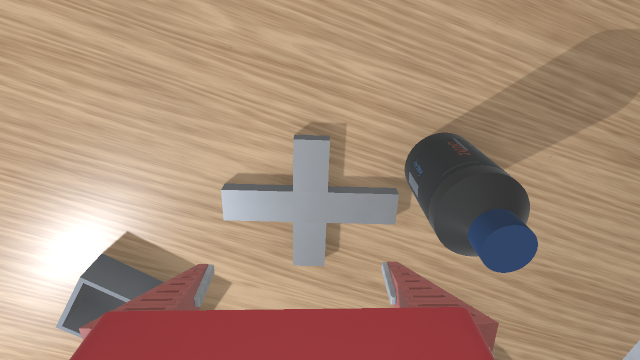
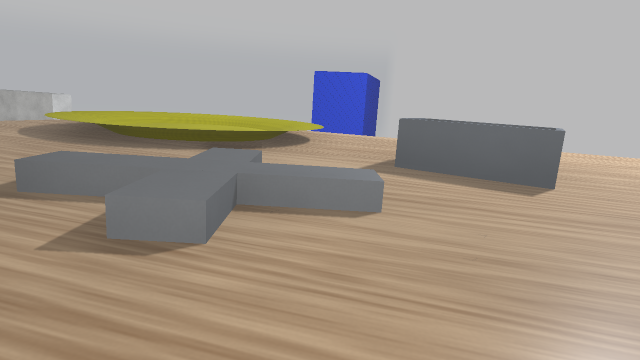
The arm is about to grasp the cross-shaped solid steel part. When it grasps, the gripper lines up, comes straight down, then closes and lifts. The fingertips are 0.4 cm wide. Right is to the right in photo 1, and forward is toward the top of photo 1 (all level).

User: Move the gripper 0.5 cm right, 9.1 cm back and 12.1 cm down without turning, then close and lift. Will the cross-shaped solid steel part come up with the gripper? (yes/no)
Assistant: no

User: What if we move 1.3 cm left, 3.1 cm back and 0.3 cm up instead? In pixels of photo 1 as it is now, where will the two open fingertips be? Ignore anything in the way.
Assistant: (193, 324) and (352, 322)

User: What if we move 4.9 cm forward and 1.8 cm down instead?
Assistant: (212, 151) and (382, 149)
